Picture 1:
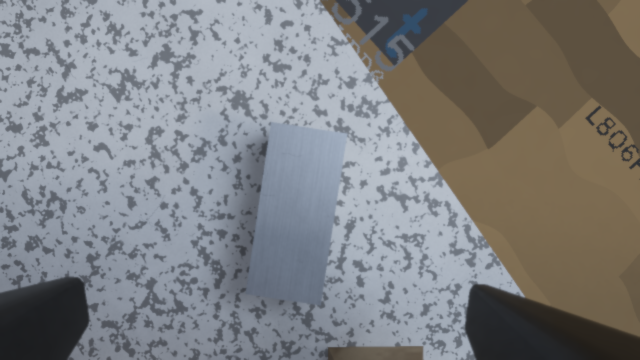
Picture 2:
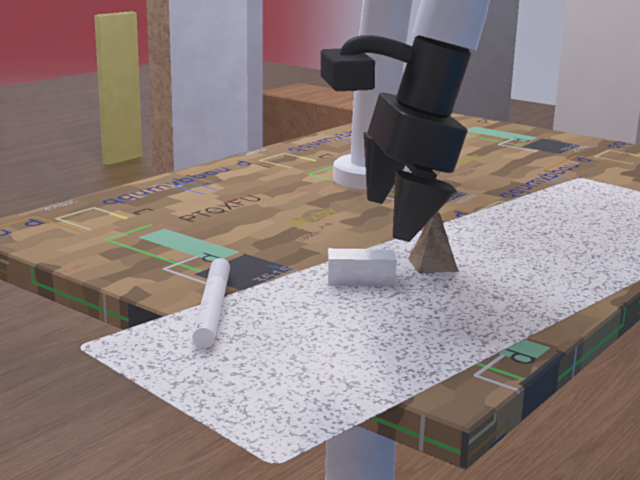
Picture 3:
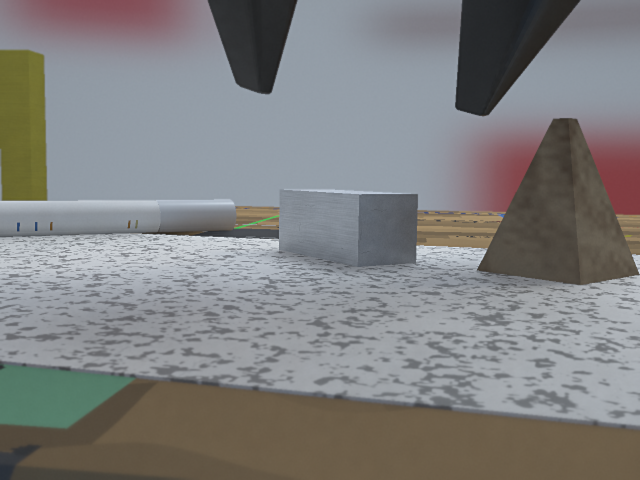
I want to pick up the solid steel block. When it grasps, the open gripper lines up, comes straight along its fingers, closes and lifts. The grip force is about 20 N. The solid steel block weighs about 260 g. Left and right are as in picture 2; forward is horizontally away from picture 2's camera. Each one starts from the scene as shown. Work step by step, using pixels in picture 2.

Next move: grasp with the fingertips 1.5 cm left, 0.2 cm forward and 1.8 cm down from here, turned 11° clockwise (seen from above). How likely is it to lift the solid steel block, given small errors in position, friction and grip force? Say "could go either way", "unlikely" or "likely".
Open fingertips: [368, 259] and [367, 221]
Their height above the table: 3.7 cm
Way in: clear.
Between the pads: nothing. They close 1.1 cm short of it.
Answer: unlikely

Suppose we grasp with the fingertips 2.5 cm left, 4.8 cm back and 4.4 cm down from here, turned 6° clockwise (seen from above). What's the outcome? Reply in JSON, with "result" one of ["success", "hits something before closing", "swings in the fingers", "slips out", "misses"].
Open fingertips: [352, 268] and [362, 314]
Their height above the table: 1.1 cm
Way in: a finger hits the solid steel block at [364, 253].
Answer: {"result": "hits something before closing"}

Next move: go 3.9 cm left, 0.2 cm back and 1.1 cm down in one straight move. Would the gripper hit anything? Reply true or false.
Path of the gripper's tip: [387, 219] to [340, 232]
Height above the table: 5.5 cm to 4.4 cm
Nothing is in the way.
Answer: false

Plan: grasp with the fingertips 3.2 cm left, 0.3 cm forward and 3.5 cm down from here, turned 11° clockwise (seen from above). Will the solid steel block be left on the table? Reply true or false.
Open fingertips: [345, 277] and [348, 238]
Their height above the table: 2.0 cm
Way in: clear.
The fingers overlap it by 0.6 cm from their tips.
Width at the pads: 2.4 cm
Once gripped, the pads press on it head-on.
Weight: about 260 g
Center of mass: [361, 267]
The pads can hold that.
Answer: false

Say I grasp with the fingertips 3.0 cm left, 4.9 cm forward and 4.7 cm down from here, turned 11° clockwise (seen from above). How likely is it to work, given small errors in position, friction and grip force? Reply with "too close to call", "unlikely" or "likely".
Open fingertips: [347, 271] and [348, 234]
Their height above the table: 0.8 cm
Way in: a finger hits the solid steel block at [359, 254].
Answer: unlikely

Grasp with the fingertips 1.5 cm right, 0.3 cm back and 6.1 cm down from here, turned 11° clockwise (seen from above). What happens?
Open fingertips: [404, 312] and [400, 269]
Their height above the table: -0.6 cm
Way in: a finger hits the pyramid at [428, 218].
Answer: A finger hits the pyramid on the way in.

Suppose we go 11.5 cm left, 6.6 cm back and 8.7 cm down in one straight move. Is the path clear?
Path of the gripper's tip: [387, 219] to [243, 347]
Height above the table: 5.5 cm to -3.2 cm
After 9.7 cm, a finger hits the table at [316, 323].
Answer: No
